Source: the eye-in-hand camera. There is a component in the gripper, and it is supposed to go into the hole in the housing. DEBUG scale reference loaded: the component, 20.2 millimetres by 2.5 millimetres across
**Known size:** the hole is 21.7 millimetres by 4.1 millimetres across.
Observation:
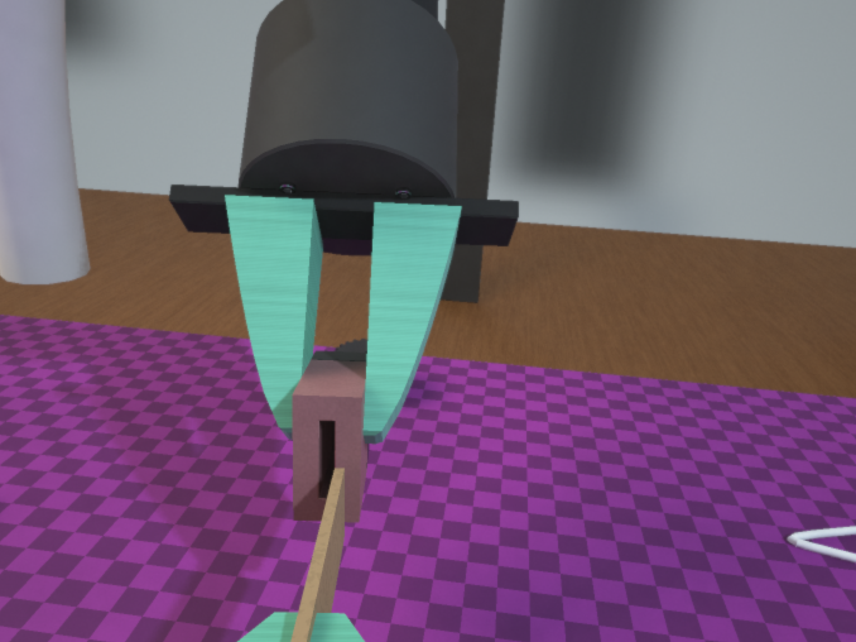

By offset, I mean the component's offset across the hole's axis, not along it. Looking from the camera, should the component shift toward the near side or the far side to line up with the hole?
Near side
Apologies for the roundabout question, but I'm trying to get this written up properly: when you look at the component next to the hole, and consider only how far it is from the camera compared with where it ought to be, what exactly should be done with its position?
Move it closer to the camera
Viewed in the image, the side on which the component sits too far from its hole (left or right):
Right
